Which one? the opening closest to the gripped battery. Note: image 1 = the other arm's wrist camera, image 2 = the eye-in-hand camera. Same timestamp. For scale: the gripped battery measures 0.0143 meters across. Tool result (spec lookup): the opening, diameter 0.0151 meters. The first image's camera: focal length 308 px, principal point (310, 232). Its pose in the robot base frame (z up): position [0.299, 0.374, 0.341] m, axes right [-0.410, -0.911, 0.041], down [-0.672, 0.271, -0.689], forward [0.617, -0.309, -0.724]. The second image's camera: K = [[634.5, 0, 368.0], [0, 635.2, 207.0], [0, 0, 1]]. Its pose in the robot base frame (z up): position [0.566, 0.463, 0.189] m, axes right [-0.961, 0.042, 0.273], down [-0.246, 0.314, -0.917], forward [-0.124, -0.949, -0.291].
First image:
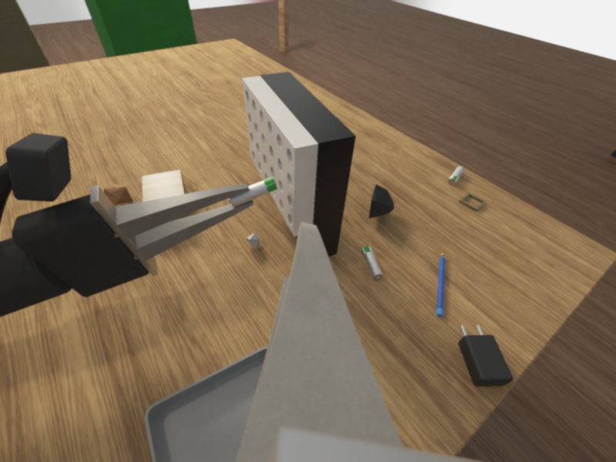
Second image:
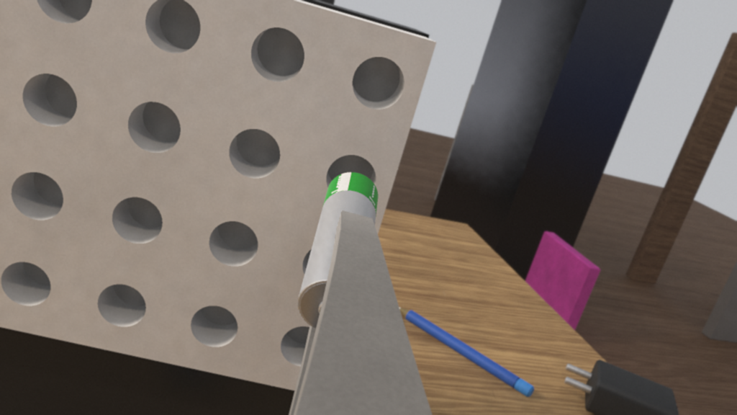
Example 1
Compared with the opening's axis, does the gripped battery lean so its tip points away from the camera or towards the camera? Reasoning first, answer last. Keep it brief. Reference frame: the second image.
Tip at (352, 194)
10 mm back along its center line: (349, 212)
If it were straight, that would be at (353, 205)
The difference has a component of 6.9 px away from the camera
At about 3.58 px/mm, that's 6.9 / 3.58 = 1.9 mm
Its back end leans asin(1.9 / 10) = 11° that way, so its tip points towards the camera
So: towards

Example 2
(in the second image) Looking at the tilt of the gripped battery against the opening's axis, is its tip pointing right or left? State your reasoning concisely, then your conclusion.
Tip at (352, 194)
10 mm back along its center line: (349, 212)
If it were straight, that would be at (353, 205)
The difference has a component of 4.6 px left
At about 3.78 px/mm, that's 4.6 / 3.78 = 1.2 mm
Its back end leans asin(1.2 / 10) = 7° that way, so its tip points right
So: right
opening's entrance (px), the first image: (289, 179)
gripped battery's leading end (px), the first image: (275, 183)
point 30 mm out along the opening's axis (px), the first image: (262, 186)
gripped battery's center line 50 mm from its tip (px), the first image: (230, 200)
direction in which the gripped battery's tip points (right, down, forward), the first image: [0.92, -0.38, 0.11]
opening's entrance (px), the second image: (351, 179)
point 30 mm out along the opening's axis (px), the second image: (353, 210)
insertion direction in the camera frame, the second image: [-0.04, -0.31, 0.95]
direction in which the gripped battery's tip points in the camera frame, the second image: [0.07, -0.50, 0.87]
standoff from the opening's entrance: 16.3 mm
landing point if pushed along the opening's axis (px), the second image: (351, 178)
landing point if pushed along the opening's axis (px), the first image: (289, 179)

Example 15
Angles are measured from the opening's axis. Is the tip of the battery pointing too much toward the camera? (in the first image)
Yes

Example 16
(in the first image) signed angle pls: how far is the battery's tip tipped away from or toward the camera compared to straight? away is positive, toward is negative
-10°

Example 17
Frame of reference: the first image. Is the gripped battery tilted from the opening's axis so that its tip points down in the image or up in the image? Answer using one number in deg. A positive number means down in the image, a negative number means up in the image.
-8

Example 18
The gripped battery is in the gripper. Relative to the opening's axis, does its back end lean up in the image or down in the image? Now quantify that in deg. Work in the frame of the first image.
down, 8 degrees
